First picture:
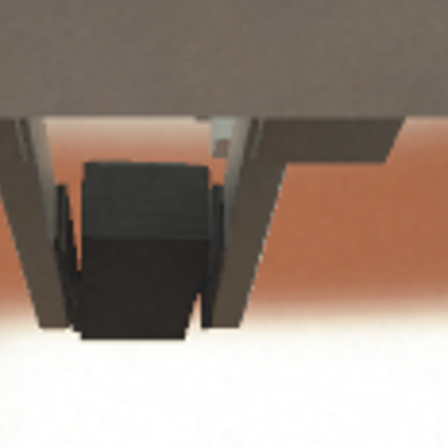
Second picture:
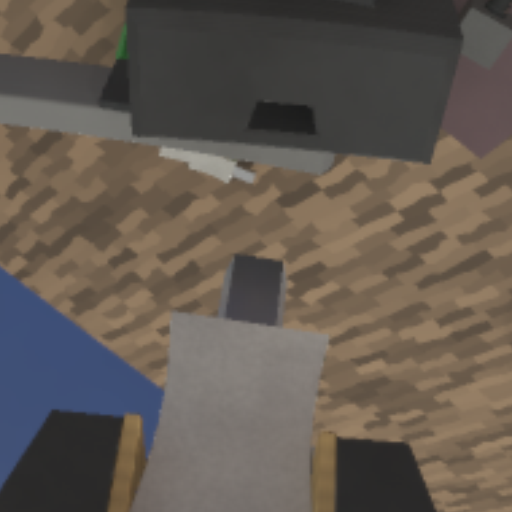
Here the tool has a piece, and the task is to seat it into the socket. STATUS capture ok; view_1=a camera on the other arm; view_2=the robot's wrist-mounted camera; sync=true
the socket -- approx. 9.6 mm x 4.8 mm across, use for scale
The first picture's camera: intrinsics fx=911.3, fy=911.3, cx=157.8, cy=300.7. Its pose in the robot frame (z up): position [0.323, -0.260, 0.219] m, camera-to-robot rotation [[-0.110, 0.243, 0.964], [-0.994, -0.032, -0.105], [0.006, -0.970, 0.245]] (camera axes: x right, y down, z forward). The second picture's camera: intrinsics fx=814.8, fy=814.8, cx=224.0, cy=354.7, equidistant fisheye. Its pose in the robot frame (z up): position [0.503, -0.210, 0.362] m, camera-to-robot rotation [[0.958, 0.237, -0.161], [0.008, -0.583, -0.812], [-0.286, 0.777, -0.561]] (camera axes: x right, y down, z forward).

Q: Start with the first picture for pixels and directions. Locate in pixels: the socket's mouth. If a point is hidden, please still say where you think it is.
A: (159, 219)

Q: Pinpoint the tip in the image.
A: (222, 149)

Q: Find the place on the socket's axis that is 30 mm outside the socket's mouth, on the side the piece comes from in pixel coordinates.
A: (157, 92)

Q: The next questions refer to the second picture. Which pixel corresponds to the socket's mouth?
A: (282, 119)

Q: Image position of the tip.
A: (257, 266)

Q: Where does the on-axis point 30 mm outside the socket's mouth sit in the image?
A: (271, 288)

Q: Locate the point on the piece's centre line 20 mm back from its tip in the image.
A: (240, 392)

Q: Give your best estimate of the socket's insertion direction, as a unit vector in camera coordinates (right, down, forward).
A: [0.09, -0.81, 0.58]

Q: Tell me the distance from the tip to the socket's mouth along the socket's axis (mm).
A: 15.6

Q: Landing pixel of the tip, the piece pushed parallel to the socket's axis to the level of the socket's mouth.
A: (264, 186)

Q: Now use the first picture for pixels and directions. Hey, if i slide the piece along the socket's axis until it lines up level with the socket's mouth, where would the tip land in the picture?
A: (226, 217)

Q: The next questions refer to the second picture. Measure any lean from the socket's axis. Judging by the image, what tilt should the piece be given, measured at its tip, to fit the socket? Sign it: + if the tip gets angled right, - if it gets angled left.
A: -2.2°

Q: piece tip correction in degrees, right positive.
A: -2.2

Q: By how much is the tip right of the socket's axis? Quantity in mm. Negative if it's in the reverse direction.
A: -1.9

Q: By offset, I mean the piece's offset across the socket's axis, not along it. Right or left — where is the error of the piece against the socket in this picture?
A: Left

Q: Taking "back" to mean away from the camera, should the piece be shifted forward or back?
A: forward
